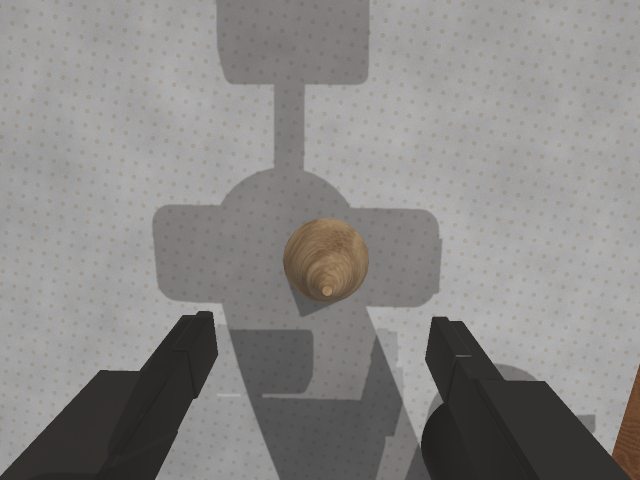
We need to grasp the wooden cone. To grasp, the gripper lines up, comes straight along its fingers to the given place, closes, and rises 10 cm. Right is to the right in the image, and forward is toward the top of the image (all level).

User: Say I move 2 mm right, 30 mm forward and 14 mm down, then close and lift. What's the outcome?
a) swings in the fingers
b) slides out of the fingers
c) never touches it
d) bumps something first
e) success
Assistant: e

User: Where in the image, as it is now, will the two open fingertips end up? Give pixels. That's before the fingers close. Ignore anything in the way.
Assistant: (228, 268) and (425, 272)

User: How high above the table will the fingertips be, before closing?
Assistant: 51 mm

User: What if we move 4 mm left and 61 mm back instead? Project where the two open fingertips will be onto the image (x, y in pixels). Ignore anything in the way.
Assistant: (212, 449) and (416, 455)

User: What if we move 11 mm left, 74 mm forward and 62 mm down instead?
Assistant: (229, 190) and (382, 193)

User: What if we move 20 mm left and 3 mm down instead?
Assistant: (178, 330) and (385, 335)
